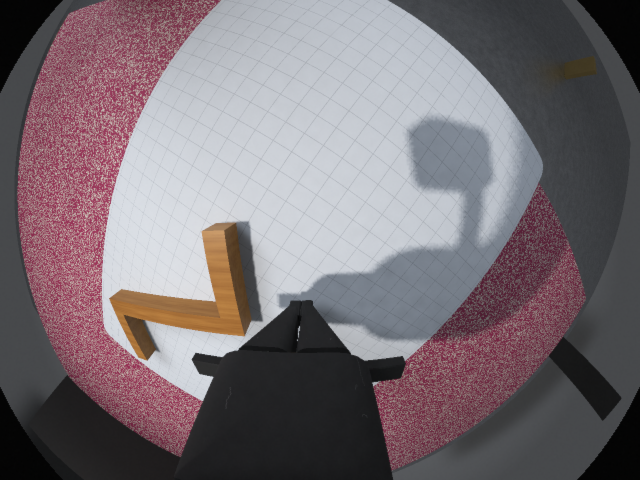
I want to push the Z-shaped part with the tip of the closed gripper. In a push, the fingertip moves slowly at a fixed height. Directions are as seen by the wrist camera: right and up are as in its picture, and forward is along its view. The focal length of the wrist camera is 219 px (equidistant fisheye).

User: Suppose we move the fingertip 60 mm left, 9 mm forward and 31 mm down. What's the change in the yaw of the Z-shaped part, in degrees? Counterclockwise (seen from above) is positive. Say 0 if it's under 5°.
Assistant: -7
